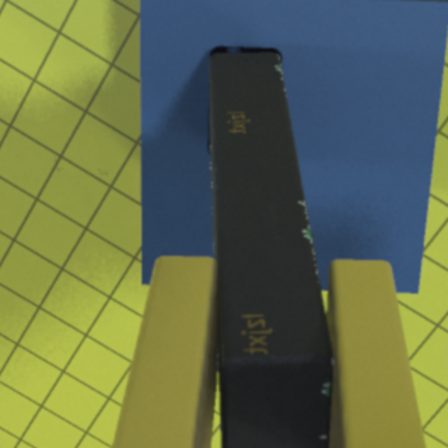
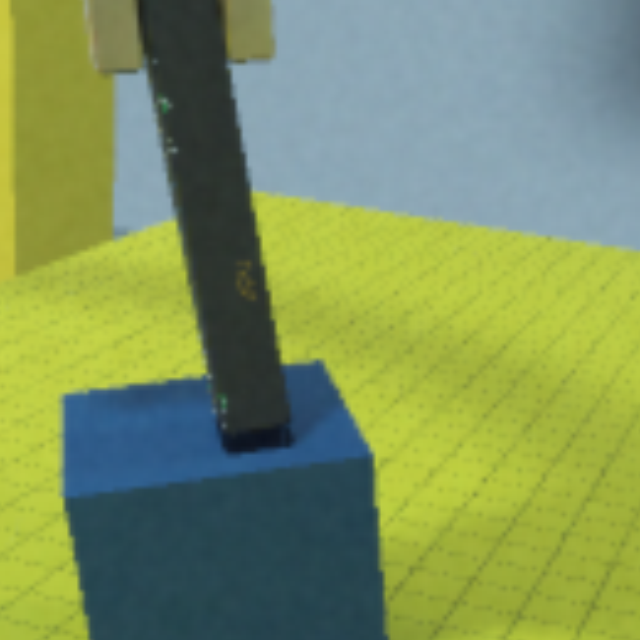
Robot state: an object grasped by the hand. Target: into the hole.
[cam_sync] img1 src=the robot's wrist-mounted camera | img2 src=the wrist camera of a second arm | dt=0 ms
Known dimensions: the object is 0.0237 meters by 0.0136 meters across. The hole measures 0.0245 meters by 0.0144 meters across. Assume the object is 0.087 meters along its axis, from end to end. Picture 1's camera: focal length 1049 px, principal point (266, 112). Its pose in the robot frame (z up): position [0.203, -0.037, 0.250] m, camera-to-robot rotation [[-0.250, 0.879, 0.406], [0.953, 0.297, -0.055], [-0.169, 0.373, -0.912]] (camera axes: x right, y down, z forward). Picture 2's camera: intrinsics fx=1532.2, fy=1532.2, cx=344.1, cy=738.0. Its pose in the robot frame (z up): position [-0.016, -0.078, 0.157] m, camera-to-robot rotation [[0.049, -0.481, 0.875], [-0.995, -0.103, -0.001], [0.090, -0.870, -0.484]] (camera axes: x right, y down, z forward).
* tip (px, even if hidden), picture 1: (244, 106)
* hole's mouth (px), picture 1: (244, 104)
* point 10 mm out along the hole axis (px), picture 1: (243, 124)
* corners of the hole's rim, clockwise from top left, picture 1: (209, 45), (283, 48), (277, 160), (207, 158)
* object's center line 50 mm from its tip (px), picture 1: (259, 255)
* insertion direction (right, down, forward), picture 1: [-0.01, -0.39, 0.92]
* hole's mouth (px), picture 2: (254, 431)
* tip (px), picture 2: (252, 417)
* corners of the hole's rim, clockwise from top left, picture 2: (213, 417), (281, 408), (297, 446), (225, 456)
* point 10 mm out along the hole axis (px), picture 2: (248, 384)
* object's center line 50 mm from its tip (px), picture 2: (203, 158)
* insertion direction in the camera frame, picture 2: [0.08, 0.86, 0.51]
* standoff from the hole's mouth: 3.3 mm
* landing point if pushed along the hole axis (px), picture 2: (254, 433)
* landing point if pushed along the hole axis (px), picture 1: (244, 99)
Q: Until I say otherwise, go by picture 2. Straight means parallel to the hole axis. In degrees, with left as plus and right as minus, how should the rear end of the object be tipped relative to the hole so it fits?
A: -4.0°
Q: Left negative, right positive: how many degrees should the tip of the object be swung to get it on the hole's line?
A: -4.0°
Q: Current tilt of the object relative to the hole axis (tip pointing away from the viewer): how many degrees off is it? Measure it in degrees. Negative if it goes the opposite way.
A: -5.0
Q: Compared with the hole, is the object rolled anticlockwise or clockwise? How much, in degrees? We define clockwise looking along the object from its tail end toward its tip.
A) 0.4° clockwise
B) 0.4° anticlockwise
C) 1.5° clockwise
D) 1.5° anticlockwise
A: D
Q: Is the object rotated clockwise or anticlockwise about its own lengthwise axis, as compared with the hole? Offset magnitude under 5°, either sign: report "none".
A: none
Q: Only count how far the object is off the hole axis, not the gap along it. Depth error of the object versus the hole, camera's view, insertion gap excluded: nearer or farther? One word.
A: nearer
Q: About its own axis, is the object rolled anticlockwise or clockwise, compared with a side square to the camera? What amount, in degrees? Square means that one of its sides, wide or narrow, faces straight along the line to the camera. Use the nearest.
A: anticlockwise, 4.7°
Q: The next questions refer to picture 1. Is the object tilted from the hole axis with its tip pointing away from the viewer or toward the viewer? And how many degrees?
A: toward, 5.3°
